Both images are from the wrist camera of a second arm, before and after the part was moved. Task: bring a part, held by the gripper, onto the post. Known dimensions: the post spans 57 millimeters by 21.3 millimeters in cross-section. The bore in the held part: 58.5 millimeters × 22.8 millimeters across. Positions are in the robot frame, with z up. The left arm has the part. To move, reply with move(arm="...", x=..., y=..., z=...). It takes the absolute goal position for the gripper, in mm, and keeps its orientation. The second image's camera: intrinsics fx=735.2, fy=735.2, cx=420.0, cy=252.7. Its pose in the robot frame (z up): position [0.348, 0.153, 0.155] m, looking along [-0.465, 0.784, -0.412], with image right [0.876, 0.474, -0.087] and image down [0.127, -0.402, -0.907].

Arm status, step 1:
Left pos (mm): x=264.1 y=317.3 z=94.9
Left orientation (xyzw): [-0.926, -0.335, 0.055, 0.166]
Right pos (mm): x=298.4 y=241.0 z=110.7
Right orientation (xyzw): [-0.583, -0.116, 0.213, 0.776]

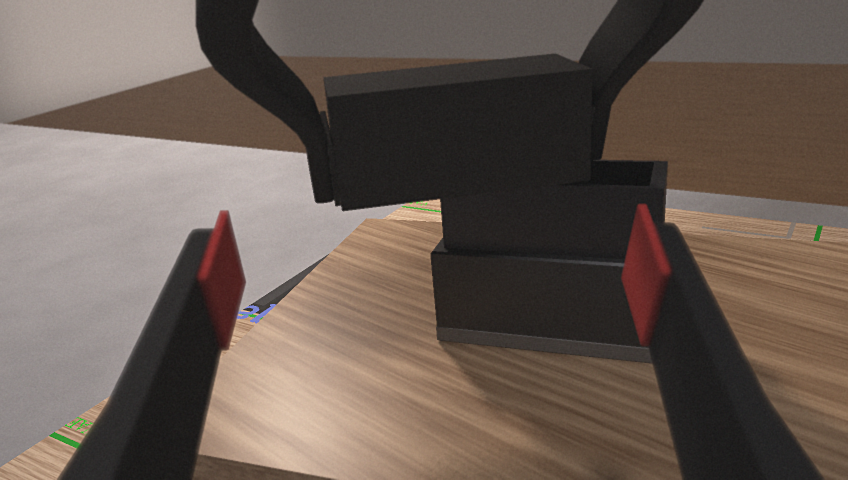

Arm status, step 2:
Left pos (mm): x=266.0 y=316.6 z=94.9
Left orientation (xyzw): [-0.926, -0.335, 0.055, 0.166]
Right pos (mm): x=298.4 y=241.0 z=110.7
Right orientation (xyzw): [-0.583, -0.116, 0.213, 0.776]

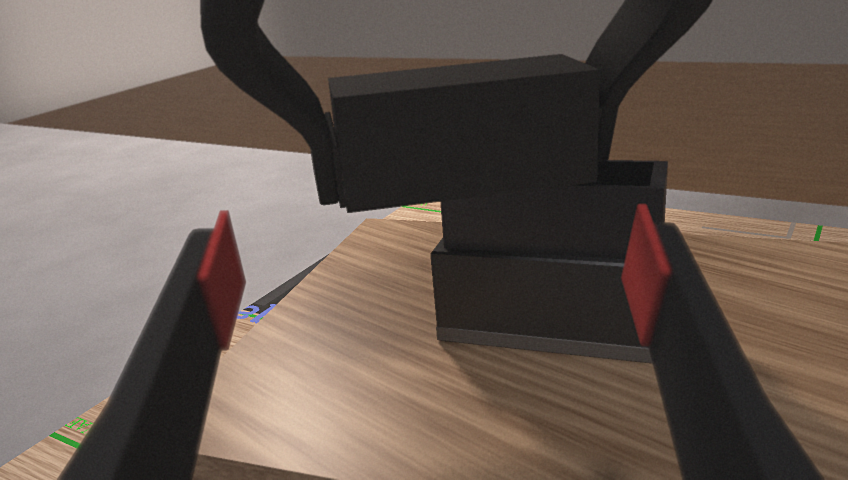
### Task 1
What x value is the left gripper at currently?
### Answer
266.0
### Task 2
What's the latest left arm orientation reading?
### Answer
[-0.926, -0.335, 0.055, 0.166]
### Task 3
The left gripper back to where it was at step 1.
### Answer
move(arm="left", x=264.1, y=317.3, z=94.9)
